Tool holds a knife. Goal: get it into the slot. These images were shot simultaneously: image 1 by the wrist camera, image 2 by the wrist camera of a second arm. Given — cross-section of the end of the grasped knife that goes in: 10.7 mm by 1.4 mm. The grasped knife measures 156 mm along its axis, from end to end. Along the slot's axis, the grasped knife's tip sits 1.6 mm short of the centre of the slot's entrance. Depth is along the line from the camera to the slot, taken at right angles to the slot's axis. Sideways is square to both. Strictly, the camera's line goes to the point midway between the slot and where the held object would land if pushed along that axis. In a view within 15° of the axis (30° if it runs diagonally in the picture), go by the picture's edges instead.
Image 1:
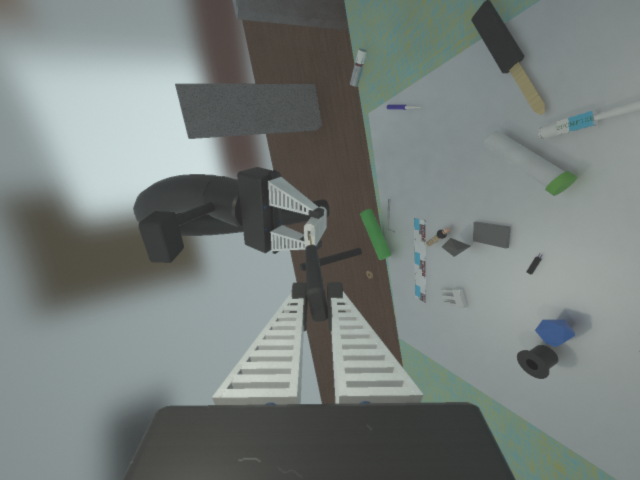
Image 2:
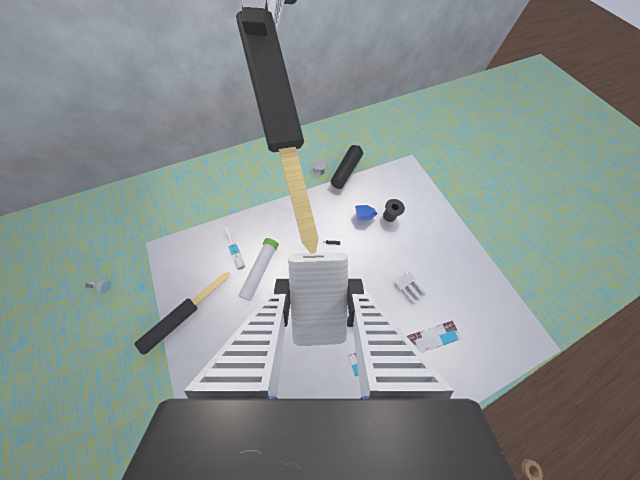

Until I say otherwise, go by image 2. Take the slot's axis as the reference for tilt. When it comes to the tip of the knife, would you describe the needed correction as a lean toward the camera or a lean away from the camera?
Away
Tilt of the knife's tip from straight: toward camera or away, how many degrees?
Toward, 18.7°
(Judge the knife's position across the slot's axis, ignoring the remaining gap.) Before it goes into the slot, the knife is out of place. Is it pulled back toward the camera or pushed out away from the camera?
Pushed out
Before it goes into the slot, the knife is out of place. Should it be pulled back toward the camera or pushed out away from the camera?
Pulled back
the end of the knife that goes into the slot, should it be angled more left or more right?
left
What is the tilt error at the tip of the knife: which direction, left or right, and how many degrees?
Right, 12.7°
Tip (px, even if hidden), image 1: x=310, y=236
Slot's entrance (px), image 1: x=309, y=235
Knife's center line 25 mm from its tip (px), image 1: x=311, y=242
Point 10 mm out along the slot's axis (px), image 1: x=306, y=239
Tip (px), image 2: x=313, y=253
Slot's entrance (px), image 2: x=313, y=256
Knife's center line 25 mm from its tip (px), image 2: x=303, y=213
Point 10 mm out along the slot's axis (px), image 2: x=313, y=240
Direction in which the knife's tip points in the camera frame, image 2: [0.24, 0.97, -0.04]
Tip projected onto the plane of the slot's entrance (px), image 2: x=313, y=255
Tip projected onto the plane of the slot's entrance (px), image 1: x=310, y=235
